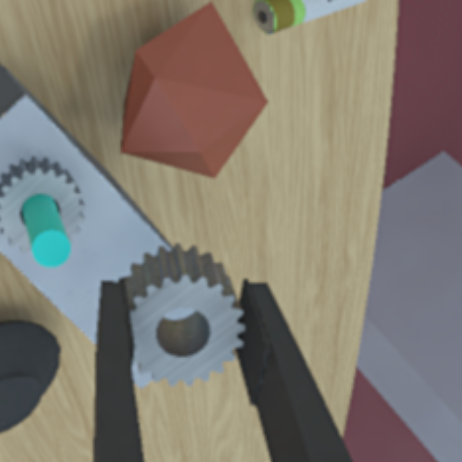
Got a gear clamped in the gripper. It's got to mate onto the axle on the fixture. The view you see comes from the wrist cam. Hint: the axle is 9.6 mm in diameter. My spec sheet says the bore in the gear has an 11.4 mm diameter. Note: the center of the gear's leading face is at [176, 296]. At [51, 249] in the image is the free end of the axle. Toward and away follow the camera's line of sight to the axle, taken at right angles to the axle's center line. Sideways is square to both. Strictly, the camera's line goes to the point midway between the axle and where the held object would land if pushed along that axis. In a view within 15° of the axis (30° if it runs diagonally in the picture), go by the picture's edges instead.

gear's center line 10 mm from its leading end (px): [179, 316]
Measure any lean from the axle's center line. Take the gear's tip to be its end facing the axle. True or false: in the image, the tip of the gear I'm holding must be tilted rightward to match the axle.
False
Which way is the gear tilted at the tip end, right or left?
Right
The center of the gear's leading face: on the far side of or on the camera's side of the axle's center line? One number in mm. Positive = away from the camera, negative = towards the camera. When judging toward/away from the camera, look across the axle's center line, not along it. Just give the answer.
15.5
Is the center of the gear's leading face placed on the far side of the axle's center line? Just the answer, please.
yes
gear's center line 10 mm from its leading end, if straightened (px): [186, 313]
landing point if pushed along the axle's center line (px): [154, 264]
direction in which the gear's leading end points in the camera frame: [0.08, -0.37, 0.93]
